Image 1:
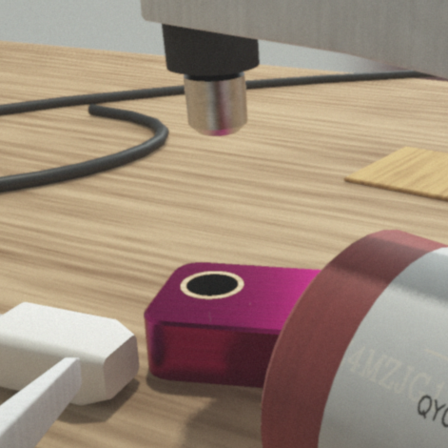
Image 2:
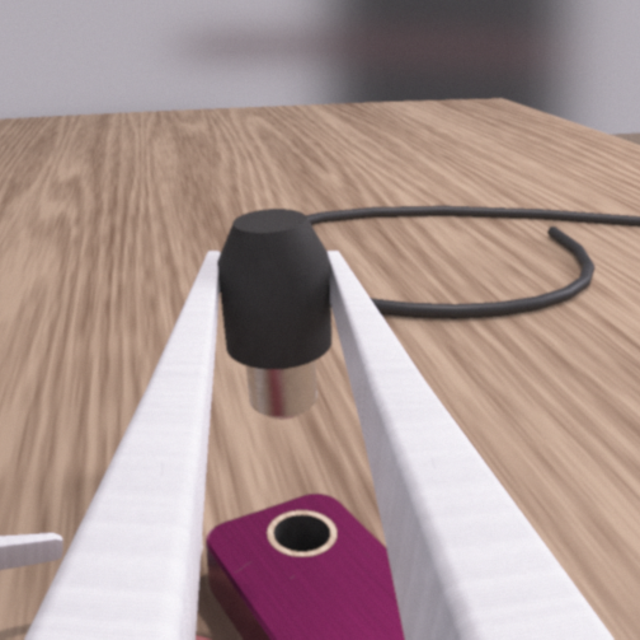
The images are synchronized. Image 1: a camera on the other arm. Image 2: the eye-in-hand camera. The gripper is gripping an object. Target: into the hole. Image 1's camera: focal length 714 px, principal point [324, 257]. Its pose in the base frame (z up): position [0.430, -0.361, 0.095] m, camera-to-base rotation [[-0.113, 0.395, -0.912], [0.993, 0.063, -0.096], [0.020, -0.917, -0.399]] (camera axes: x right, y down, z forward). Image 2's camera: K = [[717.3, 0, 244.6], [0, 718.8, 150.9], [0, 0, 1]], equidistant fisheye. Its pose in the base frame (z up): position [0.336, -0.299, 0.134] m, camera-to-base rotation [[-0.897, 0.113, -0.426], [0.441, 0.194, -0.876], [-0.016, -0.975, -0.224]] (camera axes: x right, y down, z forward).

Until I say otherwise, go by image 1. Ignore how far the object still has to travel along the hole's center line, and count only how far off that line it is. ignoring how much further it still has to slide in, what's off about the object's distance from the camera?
it's too close
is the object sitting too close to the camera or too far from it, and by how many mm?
too close to the camera, 9.4 mm
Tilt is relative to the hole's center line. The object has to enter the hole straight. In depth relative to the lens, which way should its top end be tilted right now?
Away from the lens
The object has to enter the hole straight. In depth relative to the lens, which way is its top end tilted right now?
Toward the lens
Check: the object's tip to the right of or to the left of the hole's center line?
right
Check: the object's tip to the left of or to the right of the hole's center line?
right
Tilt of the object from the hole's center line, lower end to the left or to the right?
right
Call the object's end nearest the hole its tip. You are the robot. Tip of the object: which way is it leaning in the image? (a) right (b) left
a
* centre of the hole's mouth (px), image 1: [212, 284]
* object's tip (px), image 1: [218, 130]
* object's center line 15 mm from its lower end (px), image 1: [212, 60]
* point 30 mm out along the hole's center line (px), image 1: [206, 170]
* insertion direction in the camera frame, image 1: [-0.02, 0.92, 0.40]
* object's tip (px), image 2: [283, 406]
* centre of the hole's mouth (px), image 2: [302, 532]
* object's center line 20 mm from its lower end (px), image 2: [276, 313]
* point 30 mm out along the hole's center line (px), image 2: [305, 430]
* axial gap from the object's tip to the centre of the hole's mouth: 41.8 mm
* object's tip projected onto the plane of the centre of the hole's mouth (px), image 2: [281, 559]
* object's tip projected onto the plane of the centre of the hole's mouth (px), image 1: [225, 300]
